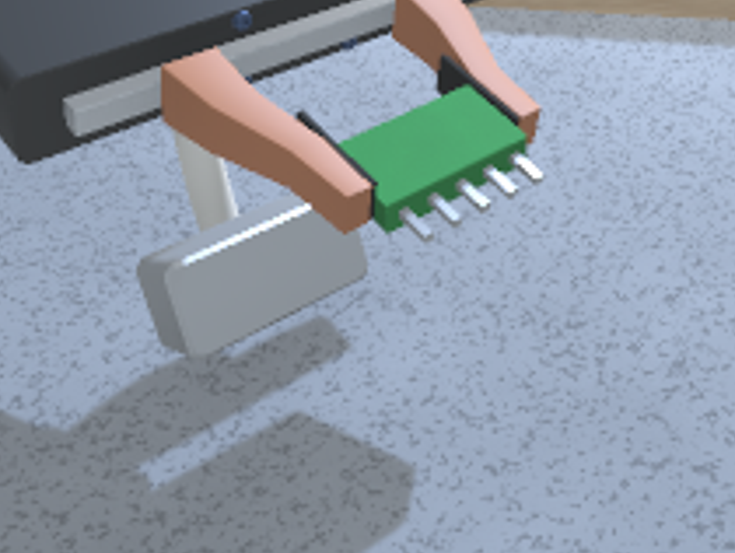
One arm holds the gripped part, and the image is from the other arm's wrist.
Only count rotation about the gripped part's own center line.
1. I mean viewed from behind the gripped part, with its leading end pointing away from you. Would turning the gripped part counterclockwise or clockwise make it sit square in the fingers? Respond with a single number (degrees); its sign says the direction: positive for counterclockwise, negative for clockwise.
+6
